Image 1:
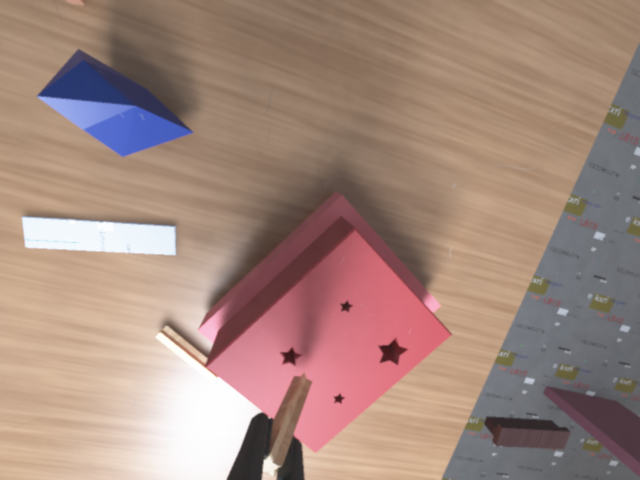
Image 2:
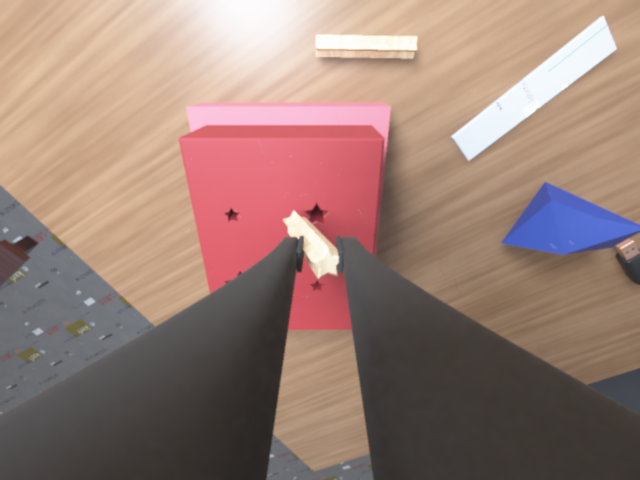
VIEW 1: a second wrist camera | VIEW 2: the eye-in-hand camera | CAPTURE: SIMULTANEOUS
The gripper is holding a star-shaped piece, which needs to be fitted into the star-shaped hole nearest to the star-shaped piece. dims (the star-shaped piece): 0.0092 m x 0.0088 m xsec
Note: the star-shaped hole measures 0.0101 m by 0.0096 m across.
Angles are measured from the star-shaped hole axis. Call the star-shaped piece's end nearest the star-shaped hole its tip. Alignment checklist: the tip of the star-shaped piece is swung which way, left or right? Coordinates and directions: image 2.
left
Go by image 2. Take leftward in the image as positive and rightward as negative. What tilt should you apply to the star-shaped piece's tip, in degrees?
-14°
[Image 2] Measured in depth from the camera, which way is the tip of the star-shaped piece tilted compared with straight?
Away from the camera
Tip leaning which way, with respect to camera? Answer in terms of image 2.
Away from the camera.
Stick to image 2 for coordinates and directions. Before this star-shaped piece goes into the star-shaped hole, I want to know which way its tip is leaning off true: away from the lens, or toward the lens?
Away from the lens
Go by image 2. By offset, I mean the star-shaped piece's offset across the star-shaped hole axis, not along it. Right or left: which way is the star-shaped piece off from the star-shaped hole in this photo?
It's off to the left.
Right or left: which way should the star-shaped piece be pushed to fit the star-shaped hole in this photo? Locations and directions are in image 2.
It should be pushed to the right.
